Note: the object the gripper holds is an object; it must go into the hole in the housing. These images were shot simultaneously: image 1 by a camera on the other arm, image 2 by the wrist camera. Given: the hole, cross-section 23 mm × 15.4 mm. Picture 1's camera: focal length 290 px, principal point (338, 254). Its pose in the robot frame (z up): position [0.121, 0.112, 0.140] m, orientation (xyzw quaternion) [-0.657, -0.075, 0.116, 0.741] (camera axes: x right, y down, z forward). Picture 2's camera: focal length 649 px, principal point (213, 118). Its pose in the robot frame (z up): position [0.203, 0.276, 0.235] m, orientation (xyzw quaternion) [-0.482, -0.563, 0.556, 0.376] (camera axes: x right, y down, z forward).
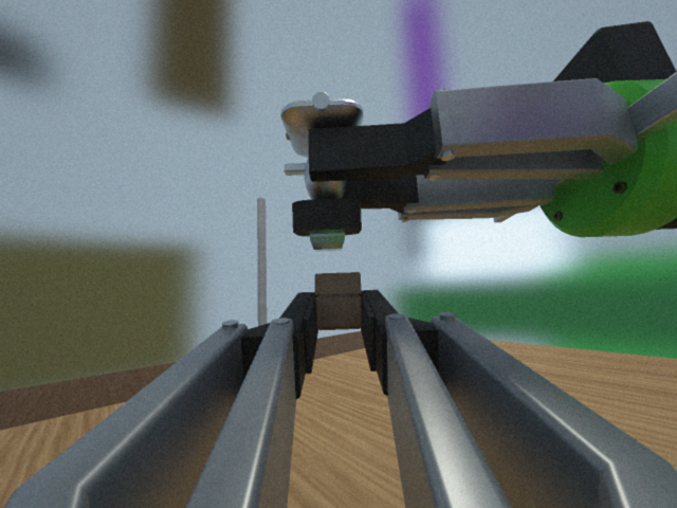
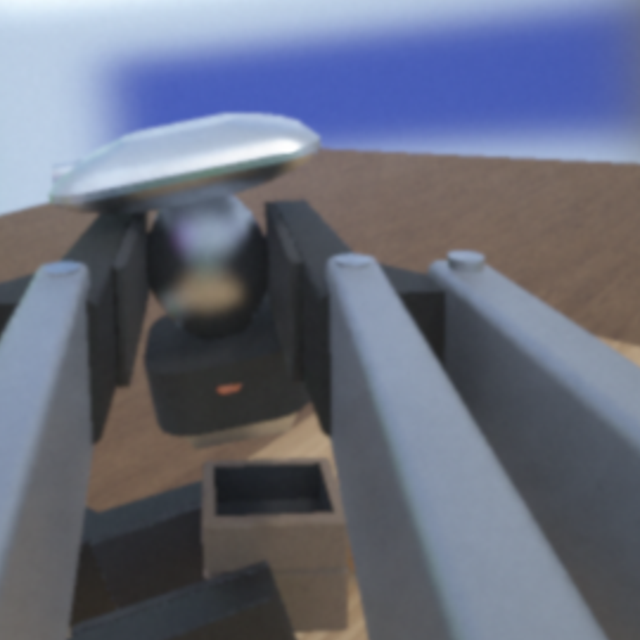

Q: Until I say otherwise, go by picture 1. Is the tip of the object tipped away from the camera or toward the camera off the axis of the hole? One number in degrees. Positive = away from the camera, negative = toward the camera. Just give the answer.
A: 10.2
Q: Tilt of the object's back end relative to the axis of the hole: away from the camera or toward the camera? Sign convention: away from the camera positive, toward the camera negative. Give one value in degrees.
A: -10.2
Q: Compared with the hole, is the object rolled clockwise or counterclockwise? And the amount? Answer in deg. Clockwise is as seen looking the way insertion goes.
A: 0.2 deg clockwise
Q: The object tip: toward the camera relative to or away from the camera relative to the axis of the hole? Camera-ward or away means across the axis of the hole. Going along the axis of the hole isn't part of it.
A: Toward
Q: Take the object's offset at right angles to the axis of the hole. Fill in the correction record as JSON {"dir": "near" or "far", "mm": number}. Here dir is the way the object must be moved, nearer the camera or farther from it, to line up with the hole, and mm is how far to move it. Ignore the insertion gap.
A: {"dir": "far", "mm": 5}
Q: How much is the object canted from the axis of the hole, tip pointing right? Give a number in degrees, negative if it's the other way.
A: 0.3
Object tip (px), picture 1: (328, 250)
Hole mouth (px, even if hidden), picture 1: (337, 276)
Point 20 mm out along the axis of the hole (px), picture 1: (336, 236)
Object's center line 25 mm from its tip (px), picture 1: (326, 197)
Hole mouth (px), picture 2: (270, 488)
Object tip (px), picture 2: (241, 422)
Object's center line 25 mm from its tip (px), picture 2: (217, 308)
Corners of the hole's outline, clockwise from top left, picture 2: (213, 466), (320, 462), (335, 513), (214, 517)
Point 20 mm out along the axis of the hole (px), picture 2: (269, 394)
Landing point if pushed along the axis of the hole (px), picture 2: (242, 477)
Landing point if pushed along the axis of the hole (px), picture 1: (329, 275)
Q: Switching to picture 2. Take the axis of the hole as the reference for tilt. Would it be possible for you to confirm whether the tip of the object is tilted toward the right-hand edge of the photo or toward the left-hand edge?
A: It is tilted toward the right-hand edge.
